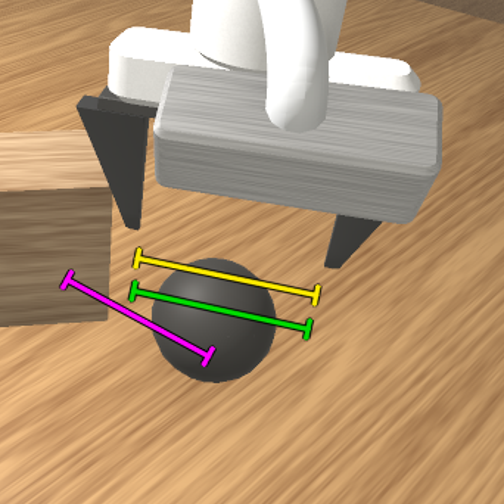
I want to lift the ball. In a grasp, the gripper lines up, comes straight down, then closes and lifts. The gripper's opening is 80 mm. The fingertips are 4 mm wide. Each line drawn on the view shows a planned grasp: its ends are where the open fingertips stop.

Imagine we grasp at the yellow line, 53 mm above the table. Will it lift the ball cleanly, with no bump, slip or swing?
No
